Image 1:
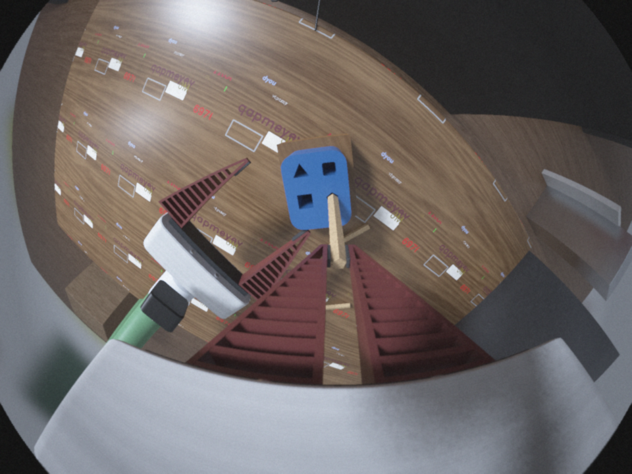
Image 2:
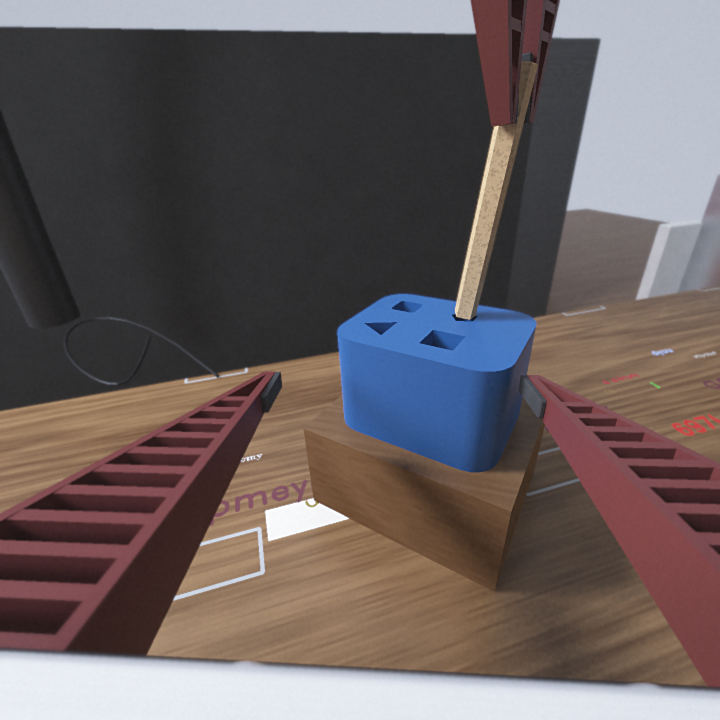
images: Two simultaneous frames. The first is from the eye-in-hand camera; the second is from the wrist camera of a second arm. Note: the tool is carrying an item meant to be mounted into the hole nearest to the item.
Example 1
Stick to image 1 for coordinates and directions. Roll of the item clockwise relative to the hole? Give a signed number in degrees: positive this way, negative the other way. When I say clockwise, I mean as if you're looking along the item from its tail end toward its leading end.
6.9
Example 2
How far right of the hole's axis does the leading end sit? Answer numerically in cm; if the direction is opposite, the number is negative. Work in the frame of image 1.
0.00
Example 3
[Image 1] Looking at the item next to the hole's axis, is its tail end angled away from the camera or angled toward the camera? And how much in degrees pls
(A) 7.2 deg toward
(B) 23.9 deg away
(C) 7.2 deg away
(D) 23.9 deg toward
C
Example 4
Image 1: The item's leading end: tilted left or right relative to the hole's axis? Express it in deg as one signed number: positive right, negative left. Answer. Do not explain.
-0.4
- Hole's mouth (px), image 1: (332, 198)
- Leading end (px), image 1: (332, 198)
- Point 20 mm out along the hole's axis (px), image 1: (333, 206)
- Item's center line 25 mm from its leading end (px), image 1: (334, 212)
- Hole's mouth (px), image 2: (464, 316)
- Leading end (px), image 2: (464, 315)
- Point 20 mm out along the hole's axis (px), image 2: (469, 267)
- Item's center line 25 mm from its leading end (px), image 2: (478, 254)
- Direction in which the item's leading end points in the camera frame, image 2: [-0.06, 0.84, 0.54]
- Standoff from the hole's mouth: 0.06 cm
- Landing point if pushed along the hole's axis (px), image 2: (464, 316)
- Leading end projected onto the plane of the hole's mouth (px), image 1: (332, 198)
